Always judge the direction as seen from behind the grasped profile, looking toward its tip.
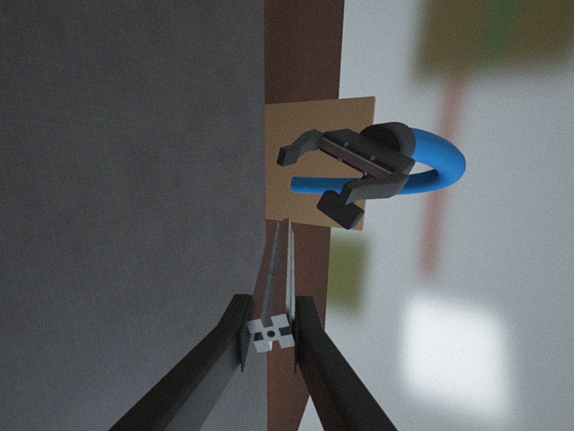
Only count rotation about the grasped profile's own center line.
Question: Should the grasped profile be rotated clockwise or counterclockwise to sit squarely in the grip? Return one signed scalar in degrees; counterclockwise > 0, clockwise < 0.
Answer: -16
